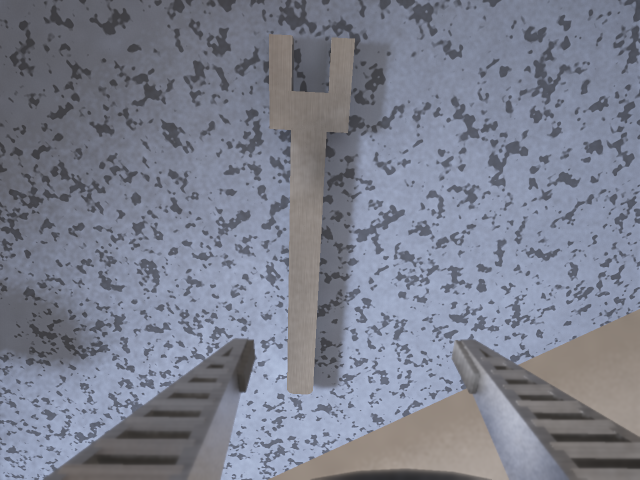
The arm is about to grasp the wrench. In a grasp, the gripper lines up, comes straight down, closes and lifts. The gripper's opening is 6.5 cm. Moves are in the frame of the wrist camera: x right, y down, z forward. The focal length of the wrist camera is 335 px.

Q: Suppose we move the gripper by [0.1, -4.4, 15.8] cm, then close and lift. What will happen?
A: A finger hits the wrench on the way in.

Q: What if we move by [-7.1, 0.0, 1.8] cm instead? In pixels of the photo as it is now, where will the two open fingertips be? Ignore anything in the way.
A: [79, 332] and [248, 333]

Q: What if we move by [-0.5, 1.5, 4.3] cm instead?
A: [262, 351] and [404, 351]

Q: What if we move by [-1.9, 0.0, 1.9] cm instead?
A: [215, 332] and [383, 332]

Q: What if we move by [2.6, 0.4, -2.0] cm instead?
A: [336, 386] and [578, 388]
